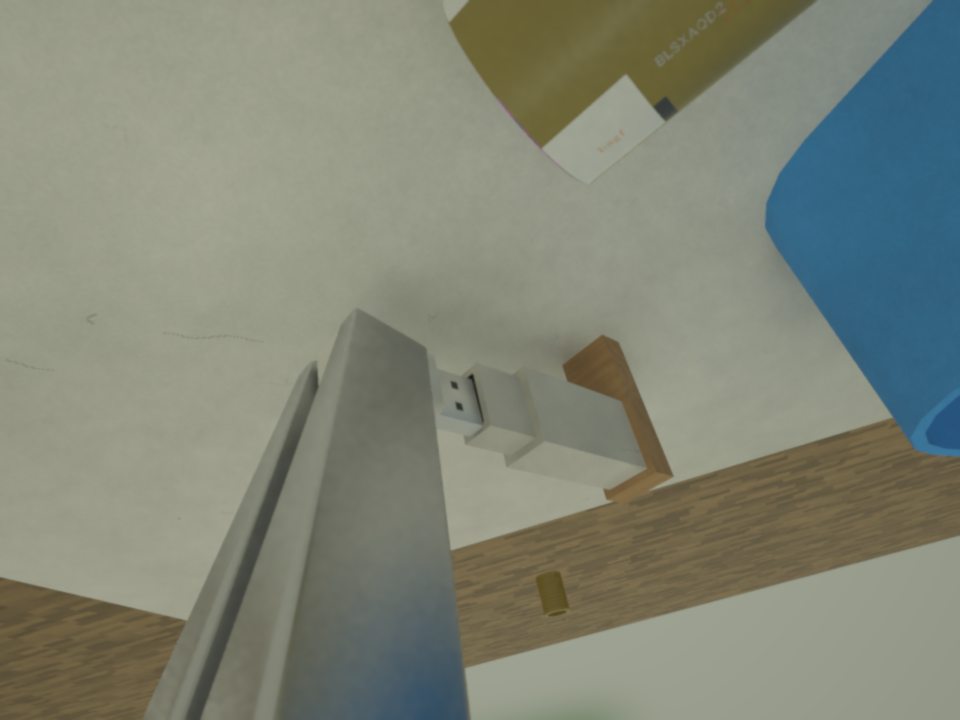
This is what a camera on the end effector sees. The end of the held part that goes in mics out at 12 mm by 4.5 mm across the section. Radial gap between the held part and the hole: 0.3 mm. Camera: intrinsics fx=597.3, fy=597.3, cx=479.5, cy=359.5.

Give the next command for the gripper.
Twist the held part 2° clockwise, as seen from its tail end. Shift the held part 1.0 mm up in the image and 0.8 mm away from the camera. Then guide it straight in.
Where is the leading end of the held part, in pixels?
[471, 407]
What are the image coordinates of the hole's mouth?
[470, 402]
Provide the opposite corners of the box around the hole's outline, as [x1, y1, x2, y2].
[458, 372, 484, 434]
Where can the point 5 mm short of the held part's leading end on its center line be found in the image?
[452, 402]
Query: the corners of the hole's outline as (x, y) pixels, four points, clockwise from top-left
[458, 384], [473, 372], [484, 422], [468, 434]
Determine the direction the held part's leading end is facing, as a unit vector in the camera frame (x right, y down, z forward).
[0.75, 0.26, 0.60]
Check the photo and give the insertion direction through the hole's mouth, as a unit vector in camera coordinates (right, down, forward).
[0.75, 0.26, 0.60]
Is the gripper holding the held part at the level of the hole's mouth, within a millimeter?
Yes
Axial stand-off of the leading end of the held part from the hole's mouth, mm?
0.2 mm
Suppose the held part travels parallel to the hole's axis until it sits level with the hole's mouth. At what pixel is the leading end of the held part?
[472, 407]
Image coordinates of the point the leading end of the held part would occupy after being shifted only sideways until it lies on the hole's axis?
[470, 402]
